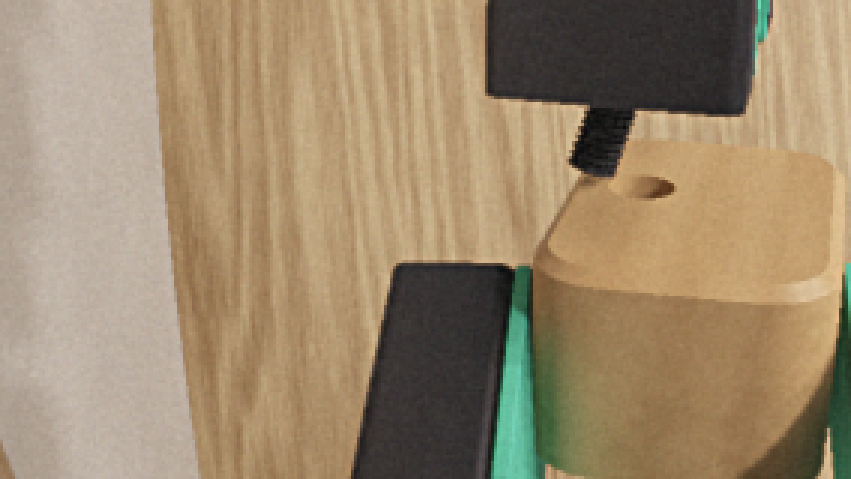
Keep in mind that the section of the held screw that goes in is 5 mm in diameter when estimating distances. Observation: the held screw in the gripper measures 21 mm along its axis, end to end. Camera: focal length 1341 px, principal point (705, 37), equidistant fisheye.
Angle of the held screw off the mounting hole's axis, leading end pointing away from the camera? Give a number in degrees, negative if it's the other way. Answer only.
-7
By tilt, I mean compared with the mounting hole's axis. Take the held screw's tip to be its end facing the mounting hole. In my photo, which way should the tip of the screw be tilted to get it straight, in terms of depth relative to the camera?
Away from the camera
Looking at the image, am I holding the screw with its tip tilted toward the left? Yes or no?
Yes
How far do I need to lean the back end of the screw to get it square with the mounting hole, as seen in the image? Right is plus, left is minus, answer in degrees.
-17°
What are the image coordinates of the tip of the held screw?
(590, 169)
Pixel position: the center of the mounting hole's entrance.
(642, 186)
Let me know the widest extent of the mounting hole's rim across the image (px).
67 px
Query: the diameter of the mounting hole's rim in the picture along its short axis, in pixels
24 px
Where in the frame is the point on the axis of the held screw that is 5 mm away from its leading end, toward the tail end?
(608, 119)
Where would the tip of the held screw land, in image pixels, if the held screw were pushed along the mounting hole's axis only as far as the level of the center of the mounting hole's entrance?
(590, 184)
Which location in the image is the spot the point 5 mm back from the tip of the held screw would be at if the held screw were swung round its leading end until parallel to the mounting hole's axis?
(592, 118)
